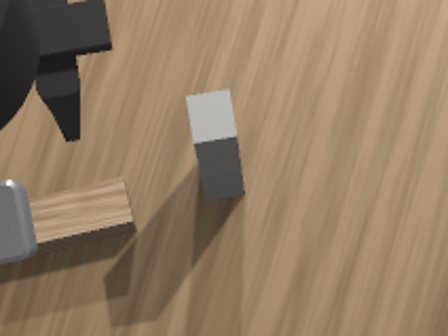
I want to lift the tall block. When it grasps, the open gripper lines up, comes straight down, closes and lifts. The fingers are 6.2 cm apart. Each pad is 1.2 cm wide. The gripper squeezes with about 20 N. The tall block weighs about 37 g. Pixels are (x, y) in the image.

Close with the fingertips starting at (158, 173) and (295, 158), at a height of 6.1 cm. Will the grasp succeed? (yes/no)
yes
